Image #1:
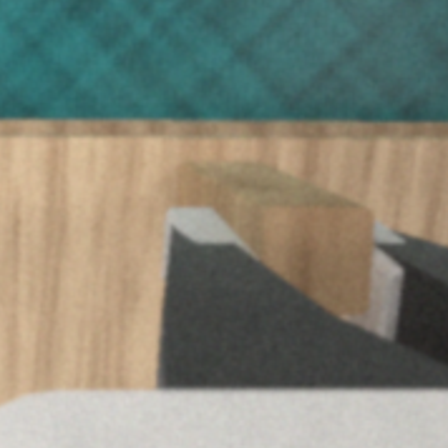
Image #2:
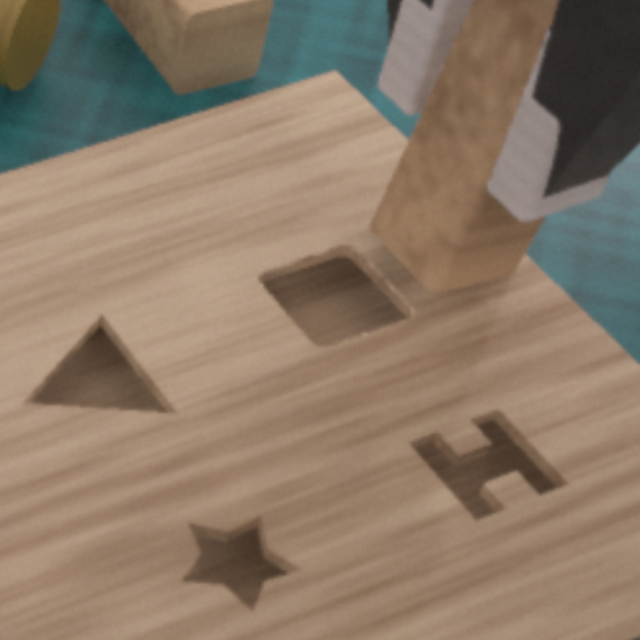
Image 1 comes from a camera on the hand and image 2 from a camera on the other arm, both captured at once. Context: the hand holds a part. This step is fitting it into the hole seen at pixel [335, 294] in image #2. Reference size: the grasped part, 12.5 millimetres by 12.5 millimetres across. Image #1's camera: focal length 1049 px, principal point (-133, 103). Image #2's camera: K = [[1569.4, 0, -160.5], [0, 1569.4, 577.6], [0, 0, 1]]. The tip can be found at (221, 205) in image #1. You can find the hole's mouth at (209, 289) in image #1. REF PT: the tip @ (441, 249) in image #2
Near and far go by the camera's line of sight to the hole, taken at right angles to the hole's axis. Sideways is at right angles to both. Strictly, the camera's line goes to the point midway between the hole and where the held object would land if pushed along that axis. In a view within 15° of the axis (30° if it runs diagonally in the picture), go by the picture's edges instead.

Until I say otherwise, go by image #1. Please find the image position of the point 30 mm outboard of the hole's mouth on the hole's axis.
(289, 396)

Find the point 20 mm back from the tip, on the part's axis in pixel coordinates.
(276, 237)

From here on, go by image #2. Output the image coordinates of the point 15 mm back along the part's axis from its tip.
(498, 137)

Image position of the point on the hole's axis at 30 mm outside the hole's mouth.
(406, 66)

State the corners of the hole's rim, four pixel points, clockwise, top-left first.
(255, 275), (350, 243), (417, 314), (319, 348)

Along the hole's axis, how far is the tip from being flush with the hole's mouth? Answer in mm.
1 mm

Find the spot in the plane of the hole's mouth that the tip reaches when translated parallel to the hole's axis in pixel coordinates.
(437, 258)

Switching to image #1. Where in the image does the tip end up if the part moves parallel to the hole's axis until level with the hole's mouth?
(218, 201)

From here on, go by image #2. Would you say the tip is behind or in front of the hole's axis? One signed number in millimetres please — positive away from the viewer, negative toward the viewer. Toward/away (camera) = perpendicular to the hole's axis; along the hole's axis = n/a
+10

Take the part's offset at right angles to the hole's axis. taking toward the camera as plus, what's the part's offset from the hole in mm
-10 mm

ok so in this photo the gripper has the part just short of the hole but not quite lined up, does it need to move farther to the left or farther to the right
farther to the left

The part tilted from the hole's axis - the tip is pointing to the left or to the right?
Left

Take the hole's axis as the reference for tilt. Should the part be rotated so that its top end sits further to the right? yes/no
no

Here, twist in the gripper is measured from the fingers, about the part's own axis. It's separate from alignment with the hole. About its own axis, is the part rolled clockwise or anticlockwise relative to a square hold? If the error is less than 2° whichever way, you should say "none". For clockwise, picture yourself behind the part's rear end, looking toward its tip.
none

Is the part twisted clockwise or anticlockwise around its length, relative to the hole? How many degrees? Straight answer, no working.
0.2° anticlockwise

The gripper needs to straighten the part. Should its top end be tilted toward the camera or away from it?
toward
